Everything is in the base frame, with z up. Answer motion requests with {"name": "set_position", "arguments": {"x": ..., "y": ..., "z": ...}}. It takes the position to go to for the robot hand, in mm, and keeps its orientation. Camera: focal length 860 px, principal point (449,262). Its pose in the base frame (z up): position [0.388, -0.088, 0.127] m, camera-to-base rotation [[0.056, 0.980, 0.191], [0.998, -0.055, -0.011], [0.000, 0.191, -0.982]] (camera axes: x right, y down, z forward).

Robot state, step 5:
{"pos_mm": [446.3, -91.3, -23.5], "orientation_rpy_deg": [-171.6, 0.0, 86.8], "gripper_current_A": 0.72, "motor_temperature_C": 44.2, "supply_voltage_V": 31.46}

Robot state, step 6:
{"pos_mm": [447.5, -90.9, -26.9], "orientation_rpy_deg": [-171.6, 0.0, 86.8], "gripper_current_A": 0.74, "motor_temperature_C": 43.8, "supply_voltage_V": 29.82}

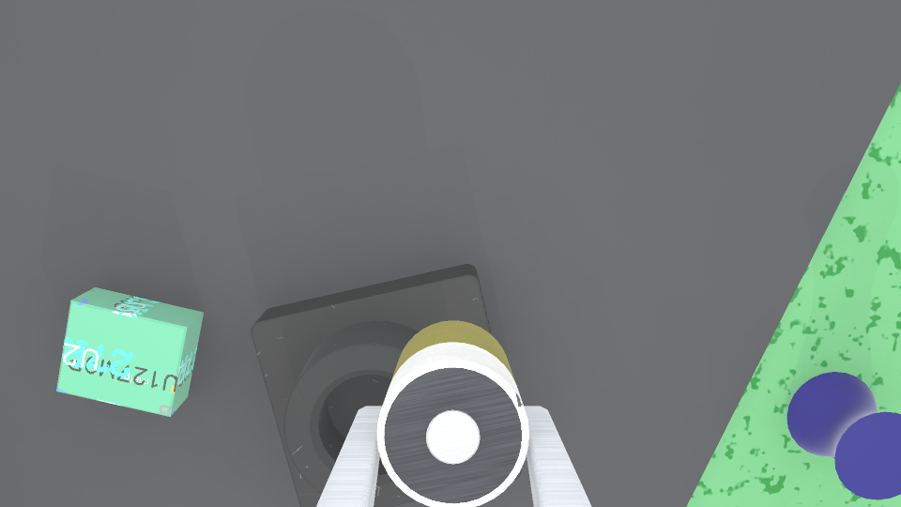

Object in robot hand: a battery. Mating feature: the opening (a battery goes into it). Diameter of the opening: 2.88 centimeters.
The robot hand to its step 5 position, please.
{"name": "set_position", "arguments": {"x": 446.3, "y": -91.3, "z": -23.5}}

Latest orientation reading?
[-171.6, 0.0, 86.8]

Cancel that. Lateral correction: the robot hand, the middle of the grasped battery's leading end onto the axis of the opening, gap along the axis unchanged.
{"name": "set_position", "arguments": {"x": 470.4, "y": -113.9, "z": -26.9}}
